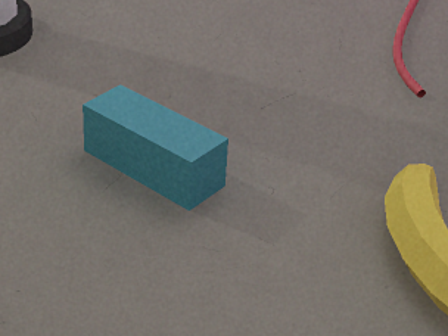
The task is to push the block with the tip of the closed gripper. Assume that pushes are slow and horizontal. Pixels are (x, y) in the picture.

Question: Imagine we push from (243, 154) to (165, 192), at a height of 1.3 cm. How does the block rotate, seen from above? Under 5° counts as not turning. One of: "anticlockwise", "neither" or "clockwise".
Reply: clockwise
